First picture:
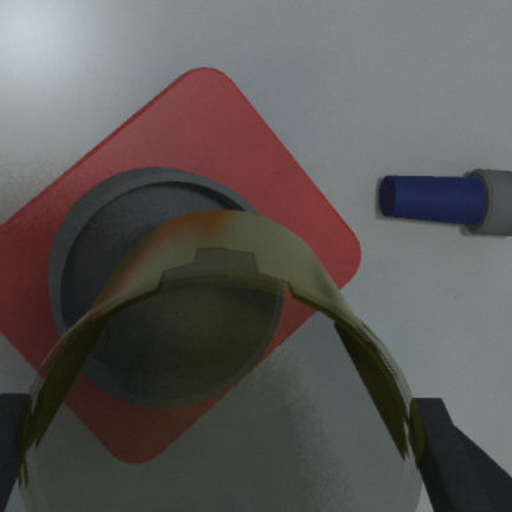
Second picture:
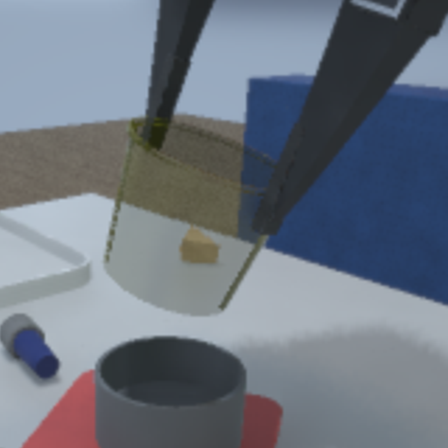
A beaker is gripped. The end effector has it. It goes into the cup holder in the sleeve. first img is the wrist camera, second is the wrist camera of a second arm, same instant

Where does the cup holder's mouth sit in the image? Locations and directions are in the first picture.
[171, 290]

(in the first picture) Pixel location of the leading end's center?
[220, 321]

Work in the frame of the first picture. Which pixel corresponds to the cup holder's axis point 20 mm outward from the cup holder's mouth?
[187, 308]

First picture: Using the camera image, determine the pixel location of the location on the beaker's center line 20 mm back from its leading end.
[220, 369]

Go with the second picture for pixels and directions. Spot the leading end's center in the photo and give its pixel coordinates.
[166, 279]

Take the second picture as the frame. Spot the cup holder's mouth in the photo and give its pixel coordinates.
[170, 369]

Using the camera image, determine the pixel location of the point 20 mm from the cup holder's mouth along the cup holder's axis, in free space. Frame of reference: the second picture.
[172, 319]

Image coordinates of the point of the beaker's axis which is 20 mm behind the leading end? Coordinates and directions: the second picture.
[185, 230]

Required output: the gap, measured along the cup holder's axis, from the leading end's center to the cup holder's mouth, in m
0.034 m

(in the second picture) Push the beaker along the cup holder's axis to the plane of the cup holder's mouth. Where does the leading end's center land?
[163, 364]

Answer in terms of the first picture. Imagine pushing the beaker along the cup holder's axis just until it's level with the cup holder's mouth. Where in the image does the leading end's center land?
[188, 288]

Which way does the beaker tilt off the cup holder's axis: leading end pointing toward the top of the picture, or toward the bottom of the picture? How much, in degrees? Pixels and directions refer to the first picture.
up, 12°

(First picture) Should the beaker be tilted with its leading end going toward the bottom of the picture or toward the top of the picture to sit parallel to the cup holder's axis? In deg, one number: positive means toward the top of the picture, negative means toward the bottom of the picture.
-12

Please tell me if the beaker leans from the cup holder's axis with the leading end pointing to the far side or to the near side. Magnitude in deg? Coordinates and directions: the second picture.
far side, 3°

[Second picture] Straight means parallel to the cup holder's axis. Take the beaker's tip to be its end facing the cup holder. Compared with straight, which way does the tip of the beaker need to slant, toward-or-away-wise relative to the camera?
Toward the camera
